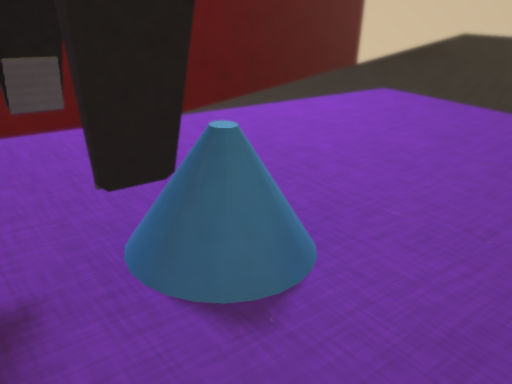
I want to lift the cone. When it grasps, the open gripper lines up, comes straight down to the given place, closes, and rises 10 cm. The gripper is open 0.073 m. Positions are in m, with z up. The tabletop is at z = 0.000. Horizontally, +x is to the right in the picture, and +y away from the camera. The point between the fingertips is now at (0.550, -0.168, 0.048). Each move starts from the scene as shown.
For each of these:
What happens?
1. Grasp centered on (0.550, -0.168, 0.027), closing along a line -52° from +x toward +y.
The fingers miss it, and close on air.
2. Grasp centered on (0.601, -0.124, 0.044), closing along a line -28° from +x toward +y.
The fingers miss it, and close on air.
